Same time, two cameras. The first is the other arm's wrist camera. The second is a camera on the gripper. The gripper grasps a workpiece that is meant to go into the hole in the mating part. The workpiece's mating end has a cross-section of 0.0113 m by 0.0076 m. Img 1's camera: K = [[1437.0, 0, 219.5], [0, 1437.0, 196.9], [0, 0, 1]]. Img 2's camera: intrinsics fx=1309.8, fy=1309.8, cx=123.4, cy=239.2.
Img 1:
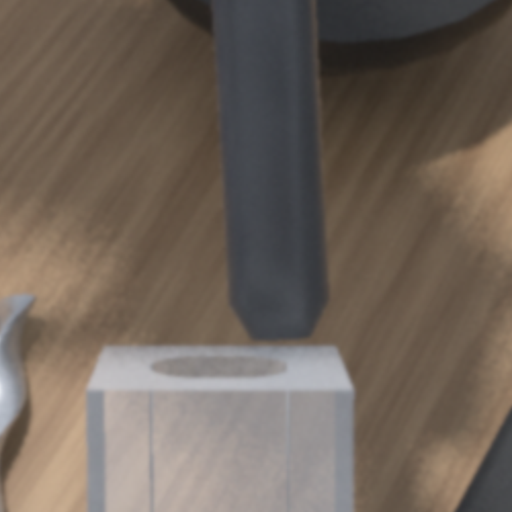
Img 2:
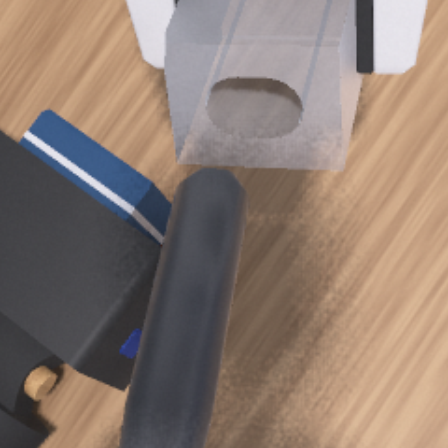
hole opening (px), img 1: [219, 366]
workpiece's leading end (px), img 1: [280, 337]
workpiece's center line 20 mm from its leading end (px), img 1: [271, 156]
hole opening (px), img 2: [253, 107]
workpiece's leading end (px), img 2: [215, 179]
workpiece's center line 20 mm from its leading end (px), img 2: [196, 274]
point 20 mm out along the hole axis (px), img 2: [227, 194]
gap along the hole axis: 0.0004 m
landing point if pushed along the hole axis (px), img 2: [216, 177]
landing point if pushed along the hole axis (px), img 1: [280, 341]
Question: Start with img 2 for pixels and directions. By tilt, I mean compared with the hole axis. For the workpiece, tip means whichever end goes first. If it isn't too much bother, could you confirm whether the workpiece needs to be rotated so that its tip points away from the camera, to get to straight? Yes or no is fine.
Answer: Yes
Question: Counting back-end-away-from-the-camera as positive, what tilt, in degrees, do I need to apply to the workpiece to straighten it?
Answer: -3 degrees
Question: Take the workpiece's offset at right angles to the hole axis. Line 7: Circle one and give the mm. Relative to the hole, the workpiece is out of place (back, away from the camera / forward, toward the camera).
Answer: Back, away from the camera, 14.5 mm
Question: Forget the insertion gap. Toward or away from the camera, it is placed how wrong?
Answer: Too far away from the camera
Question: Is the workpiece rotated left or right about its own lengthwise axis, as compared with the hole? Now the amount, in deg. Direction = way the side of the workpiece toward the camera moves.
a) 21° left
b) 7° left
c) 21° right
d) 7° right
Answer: d
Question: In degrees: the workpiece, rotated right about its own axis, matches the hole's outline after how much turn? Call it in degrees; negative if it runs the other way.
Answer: -7
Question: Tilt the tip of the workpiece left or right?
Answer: Right
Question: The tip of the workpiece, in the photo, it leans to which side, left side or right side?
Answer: left
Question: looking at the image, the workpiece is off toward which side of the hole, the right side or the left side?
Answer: the left side
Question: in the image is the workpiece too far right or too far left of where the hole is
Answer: too far left
